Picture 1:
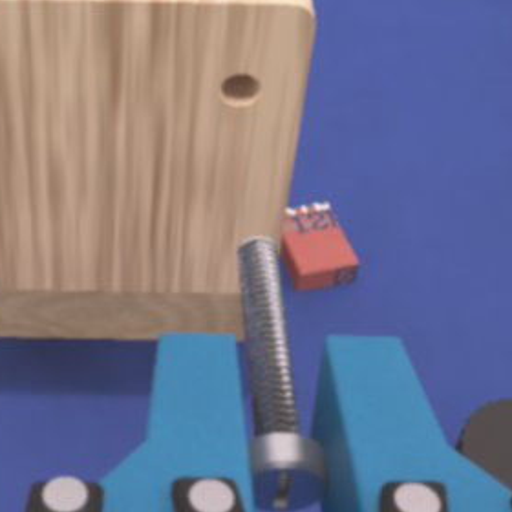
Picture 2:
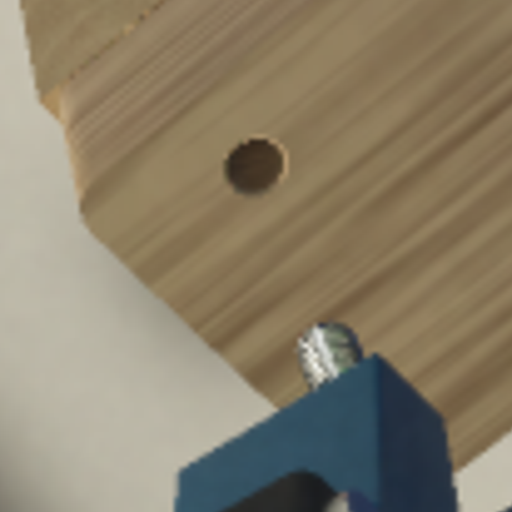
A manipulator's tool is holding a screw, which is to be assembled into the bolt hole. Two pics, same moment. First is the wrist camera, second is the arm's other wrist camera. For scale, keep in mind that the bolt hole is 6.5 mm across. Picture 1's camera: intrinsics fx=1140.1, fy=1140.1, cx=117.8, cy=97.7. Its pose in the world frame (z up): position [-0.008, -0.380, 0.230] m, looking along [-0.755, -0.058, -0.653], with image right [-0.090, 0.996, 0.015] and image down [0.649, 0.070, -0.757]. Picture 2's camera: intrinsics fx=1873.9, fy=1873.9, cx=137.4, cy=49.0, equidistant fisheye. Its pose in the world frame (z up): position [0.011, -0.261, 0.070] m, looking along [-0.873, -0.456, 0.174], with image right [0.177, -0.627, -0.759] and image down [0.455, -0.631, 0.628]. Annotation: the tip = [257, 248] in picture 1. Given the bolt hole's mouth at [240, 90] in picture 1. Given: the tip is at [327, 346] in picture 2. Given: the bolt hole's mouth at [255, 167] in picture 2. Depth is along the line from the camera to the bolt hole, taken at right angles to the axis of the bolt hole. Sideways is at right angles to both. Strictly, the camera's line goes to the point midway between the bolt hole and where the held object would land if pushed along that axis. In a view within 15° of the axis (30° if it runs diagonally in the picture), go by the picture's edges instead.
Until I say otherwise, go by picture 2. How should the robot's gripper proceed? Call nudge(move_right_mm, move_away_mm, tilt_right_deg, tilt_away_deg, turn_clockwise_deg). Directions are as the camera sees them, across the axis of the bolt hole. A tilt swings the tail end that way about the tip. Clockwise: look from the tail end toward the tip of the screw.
nudge(0.0, -0.1, 0, 0, 0)
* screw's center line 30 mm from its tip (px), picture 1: [276, 426]
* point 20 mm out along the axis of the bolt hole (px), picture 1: [249, 172]
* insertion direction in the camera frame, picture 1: [0.01, -0.65, 0.76]
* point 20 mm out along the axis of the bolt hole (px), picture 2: [292, 259]
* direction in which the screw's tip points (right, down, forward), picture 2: [-0.13, -0.40, 0.91]
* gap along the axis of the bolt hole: 36.0 mm
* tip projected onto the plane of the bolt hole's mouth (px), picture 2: [256, 167]
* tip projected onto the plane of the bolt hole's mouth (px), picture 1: [240, 90]
